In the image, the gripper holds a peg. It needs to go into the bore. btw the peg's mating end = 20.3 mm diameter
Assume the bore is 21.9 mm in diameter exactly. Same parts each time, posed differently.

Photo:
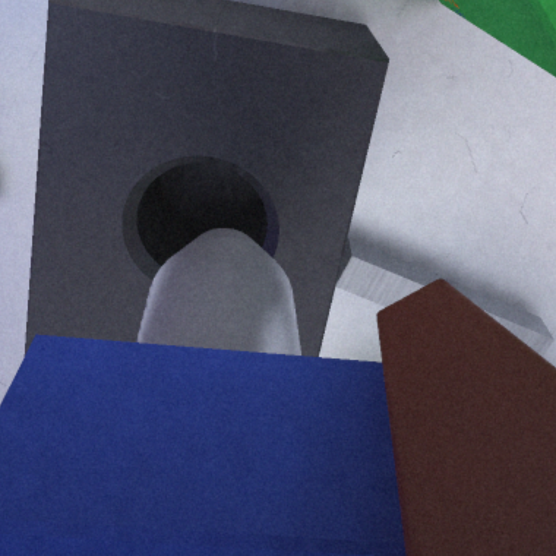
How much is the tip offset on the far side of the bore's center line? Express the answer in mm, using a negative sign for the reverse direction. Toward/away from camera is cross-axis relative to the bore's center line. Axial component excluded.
1.9

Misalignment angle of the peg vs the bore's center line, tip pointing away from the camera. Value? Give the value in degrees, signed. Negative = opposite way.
3
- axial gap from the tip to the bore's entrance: 5.6 mm

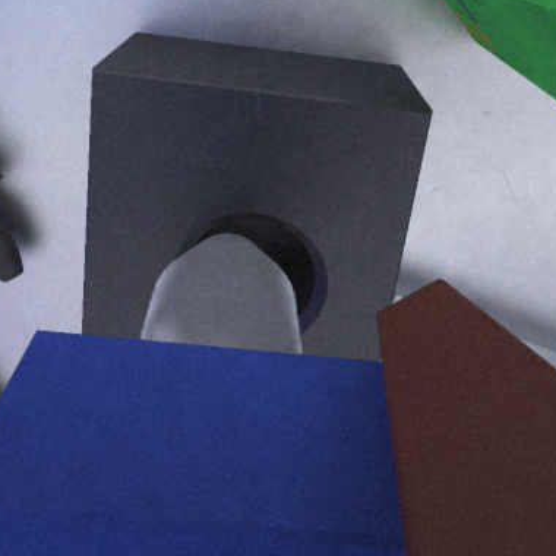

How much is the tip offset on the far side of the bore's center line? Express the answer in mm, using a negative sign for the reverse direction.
-4.5

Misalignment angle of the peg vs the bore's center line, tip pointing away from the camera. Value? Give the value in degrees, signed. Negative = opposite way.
3
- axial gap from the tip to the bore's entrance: 3.4 mm

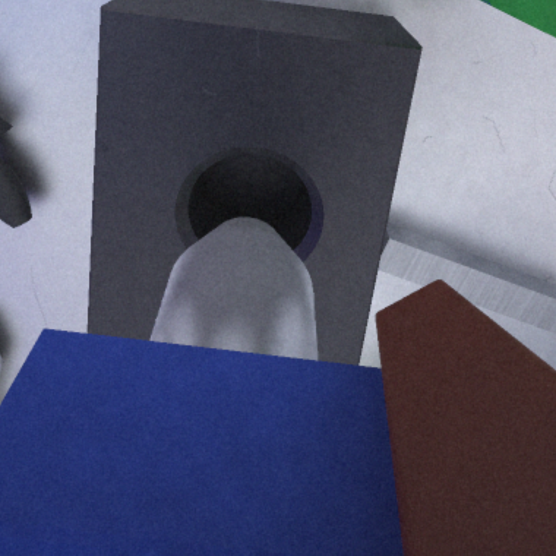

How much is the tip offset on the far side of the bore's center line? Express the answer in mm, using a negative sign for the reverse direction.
0.0

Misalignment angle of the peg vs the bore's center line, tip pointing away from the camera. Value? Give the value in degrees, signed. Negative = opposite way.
0
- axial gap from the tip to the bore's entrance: 12.0 mm

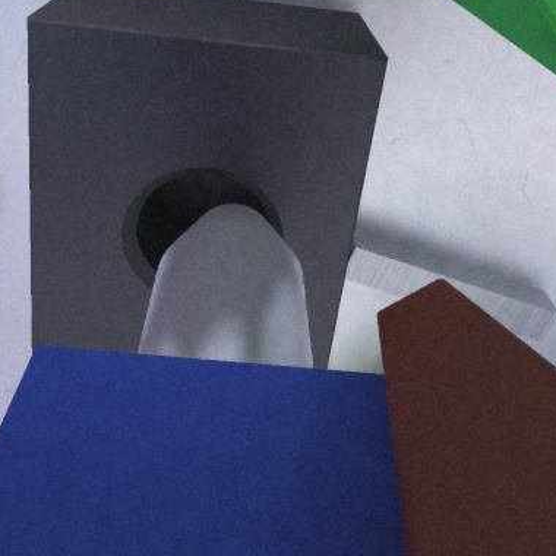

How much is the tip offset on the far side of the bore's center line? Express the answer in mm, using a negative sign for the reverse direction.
-2.8

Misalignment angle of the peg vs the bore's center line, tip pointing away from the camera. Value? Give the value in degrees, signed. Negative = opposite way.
0
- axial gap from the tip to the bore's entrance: 3.0 mm

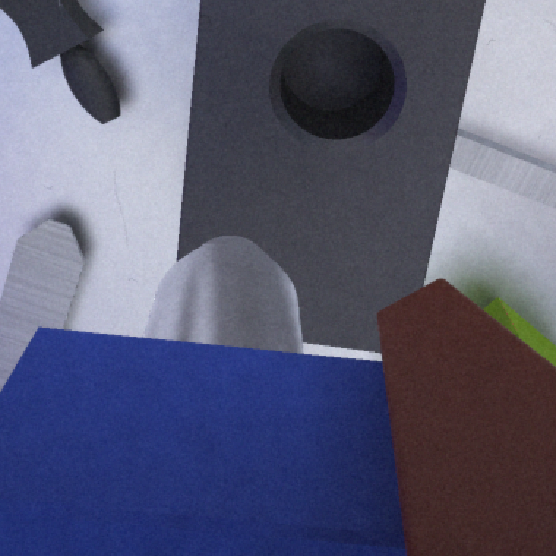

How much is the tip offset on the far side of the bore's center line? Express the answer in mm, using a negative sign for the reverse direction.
23.0

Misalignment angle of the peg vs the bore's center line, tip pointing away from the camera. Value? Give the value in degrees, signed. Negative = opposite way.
2

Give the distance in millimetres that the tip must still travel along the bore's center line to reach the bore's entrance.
Can't tell exactly from nearly end-on: about 17 to 31 mm. A look from the side would settle it.
